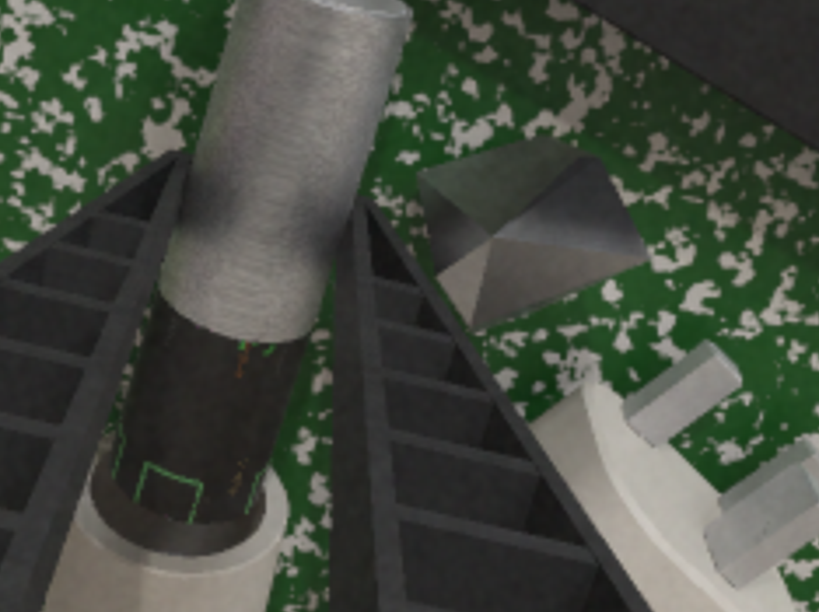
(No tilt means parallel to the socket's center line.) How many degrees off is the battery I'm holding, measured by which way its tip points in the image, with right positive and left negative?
-4°
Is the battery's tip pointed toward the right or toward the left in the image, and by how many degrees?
Toward the left, 4°
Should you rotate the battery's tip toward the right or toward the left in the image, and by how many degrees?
Toward the right, 4°
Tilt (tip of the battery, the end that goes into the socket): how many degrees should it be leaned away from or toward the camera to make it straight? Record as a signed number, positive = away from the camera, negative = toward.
5°
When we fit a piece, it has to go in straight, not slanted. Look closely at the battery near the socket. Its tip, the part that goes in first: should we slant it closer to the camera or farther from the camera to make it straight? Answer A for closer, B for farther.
B
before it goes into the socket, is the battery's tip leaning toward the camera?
yes
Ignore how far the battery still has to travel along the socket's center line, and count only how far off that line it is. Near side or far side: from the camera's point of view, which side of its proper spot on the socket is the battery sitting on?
Far side
